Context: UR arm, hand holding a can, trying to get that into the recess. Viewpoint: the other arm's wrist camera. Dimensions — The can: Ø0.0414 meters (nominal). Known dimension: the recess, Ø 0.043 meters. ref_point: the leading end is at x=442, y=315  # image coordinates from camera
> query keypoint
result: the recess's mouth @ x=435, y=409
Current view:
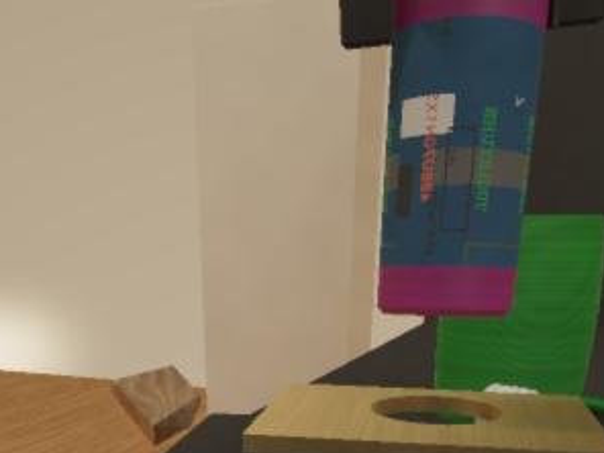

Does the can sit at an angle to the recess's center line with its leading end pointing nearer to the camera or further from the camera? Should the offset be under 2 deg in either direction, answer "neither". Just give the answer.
nearer
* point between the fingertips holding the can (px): x=469, y=37
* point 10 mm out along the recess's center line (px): x=438, y=378
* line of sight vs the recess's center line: 78 deg
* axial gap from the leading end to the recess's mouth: 29.1 mm
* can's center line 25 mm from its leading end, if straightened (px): x=451, y=225
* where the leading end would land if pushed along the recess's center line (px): x=434, y=409
